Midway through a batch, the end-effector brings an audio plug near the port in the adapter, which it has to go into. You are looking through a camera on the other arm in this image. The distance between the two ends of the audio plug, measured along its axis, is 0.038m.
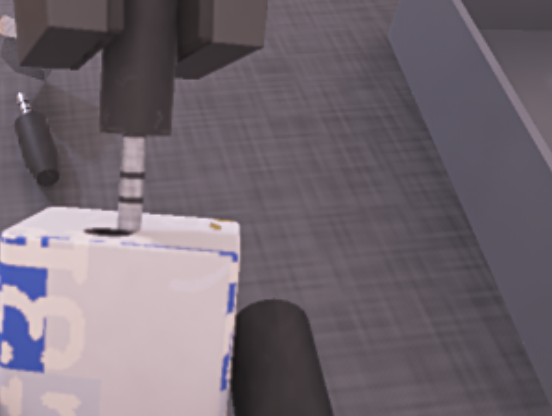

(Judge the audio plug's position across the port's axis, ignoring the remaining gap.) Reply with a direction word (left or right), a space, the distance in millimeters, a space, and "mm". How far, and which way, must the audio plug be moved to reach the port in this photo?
left 3 mm

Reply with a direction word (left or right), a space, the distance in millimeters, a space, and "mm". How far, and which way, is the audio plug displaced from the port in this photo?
right 3 mm

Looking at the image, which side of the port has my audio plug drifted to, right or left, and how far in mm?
Right, 3 mm
